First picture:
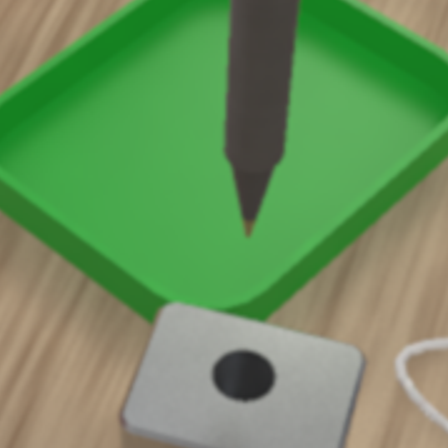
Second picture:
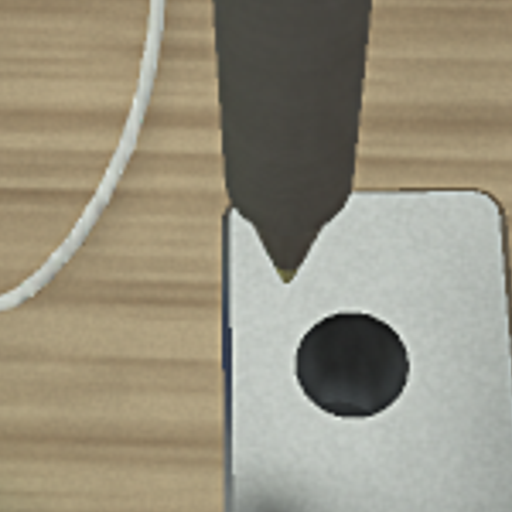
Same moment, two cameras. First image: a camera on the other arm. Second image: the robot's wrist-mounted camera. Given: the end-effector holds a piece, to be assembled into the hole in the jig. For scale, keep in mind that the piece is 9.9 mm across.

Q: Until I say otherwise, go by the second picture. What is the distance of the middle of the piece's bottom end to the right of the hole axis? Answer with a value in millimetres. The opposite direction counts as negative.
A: -7.1

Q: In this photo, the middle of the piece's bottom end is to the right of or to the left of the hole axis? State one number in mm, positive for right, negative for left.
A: -7.1

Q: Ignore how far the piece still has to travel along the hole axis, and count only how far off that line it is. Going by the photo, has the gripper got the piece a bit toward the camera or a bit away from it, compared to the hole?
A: A bit toward the camera, 4.2 mm.

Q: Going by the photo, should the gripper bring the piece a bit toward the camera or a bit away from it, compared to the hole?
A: A bit away from the camera, 4.2 mm.

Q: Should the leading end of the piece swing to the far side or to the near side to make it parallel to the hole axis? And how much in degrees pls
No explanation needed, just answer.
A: Near side, 1°

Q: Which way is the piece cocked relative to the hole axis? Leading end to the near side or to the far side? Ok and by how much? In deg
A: Far side, 1°
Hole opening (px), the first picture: (243, 375)
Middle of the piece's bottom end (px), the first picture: (247, 235)
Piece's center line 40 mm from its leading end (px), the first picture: (260, 56)
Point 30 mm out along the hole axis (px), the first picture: (254, 275)
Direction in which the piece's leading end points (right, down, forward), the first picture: [0.02, 0.56, 0.83]
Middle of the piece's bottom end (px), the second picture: (286, 278)
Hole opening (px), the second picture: (352, 364)
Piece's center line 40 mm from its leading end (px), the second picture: (291, 44)
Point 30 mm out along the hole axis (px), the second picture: (371, 247)
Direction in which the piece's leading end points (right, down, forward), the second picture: [0.04, 0.37, 0.93]
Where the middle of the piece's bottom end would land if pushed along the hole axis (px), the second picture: (281, 393)
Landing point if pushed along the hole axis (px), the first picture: (238, 340)

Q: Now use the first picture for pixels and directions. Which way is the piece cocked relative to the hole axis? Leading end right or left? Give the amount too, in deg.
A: Right, 1°

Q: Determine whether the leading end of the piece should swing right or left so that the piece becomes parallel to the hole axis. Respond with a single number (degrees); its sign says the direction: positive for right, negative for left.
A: -1
